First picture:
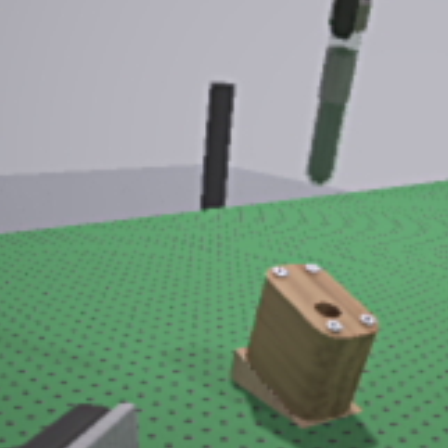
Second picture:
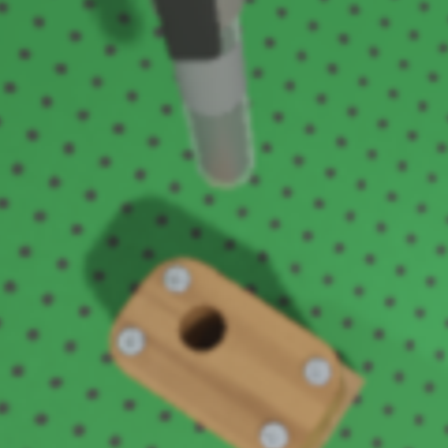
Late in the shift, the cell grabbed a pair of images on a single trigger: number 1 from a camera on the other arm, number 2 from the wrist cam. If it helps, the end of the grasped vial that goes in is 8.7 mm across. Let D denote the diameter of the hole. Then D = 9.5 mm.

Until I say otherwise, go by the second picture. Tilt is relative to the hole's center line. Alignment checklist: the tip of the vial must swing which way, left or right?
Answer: right
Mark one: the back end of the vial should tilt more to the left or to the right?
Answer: left
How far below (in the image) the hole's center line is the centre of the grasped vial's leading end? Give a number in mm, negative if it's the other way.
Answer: -18.1
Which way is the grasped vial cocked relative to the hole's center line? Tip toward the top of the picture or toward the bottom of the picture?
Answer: down
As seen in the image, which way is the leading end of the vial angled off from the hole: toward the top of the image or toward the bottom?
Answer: bottom
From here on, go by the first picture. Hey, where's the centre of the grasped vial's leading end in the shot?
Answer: (317, 184)
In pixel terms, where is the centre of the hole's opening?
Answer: (328, 310)
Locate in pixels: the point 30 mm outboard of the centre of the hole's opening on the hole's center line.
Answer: (352, 233)
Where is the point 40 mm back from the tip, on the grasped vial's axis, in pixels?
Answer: (341, 55)
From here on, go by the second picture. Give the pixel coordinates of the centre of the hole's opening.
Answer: (202, 328)
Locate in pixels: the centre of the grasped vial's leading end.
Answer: (227, 172)
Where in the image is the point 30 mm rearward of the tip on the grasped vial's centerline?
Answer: (211, 76)
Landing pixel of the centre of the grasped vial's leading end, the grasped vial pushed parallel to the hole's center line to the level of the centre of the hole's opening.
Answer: (260, 240)
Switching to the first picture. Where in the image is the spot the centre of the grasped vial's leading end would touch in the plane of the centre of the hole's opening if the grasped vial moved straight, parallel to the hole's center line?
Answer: (279, 319)
